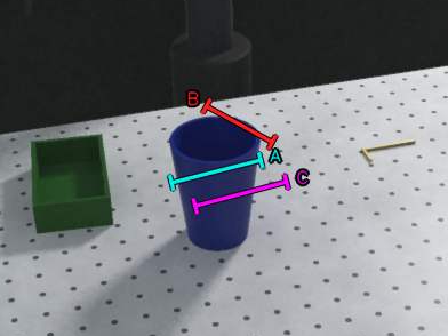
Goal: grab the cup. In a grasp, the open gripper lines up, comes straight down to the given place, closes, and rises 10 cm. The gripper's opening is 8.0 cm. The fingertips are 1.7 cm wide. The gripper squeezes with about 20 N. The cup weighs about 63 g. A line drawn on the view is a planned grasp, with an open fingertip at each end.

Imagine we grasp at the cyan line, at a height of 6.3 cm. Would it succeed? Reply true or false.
true
